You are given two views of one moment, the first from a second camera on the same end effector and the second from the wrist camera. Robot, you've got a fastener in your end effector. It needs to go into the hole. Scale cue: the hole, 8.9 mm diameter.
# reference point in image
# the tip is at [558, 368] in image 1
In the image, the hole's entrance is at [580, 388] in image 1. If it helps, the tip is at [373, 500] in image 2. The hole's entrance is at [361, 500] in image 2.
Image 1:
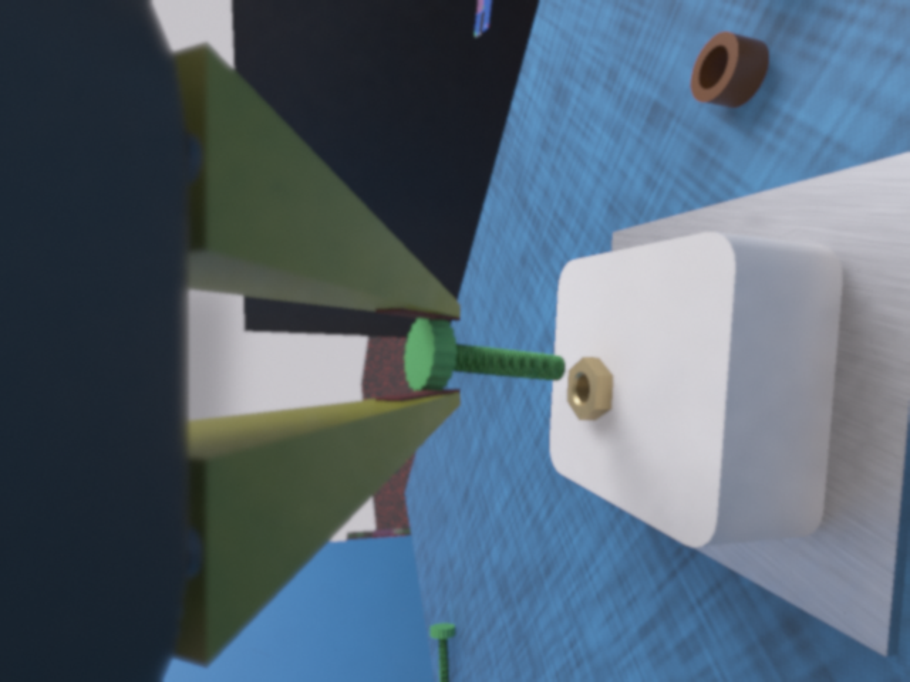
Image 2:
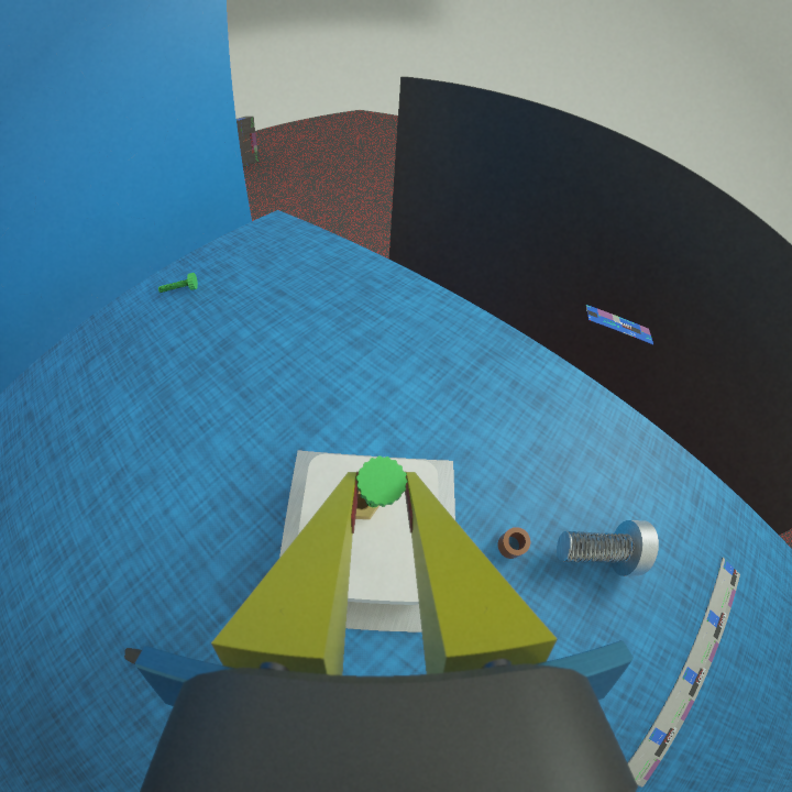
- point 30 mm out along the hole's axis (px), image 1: [489, 387]
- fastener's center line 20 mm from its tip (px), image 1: [501, 362]
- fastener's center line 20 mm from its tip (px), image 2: [376, 492]
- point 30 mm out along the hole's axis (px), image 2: [360, 478]
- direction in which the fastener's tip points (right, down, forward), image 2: [-0.12, 0.44, 0.89]
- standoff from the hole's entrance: 9.4 mm
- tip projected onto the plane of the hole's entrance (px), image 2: [373, 506]
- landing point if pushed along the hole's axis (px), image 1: [586, 369]
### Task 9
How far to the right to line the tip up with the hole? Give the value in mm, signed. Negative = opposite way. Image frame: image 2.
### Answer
-6.1
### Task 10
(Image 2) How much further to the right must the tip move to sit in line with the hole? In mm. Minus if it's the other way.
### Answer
-6.1
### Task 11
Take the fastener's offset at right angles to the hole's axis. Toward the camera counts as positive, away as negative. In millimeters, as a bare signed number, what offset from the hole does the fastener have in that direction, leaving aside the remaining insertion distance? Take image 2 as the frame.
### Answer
3.0
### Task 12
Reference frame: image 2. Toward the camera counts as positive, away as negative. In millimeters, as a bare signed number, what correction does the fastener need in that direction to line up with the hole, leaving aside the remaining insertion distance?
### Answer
-3.0
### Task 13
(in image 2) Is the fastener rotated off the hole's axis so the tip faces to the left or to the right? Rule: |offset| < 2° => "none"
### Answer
left
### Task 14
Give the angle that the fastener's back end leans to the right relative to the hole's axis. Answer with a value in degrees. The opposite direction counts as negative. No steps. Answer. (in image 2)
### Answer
+4
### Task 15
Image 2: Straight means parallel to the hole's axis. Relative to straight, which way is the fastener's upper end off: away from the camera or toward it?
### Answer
Its upper end is off toward the camera.
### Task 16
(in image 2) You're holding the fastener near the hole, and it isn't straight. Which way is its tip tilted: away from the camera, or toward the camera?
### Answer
away
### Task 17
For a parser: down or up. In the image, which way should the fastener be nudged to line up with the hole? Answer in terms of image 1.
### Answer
down
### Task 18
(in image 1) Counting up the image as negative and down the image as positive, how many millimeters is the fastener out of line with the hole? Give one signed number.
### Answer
-6.0 mm
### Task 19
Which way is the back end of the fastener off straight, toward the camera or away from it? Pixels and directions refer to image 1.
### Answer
Toward the camera, by 10°.
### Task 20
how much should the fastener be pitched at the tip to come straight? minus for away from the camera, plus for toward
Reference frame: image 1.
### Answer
+10°
